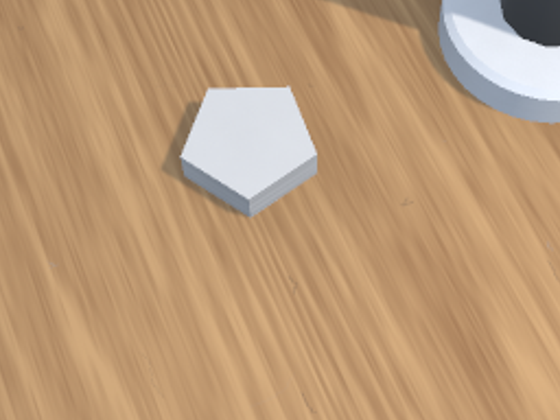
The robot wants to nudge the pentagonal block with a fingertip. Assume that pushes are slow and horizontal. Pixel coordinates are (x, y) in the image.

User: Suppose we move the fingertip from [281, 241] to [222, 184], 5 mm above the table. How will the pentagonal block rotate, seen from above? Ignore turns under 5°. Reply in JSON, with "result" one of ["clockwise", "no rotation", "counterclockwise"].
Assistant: {"result": "clockwise"}
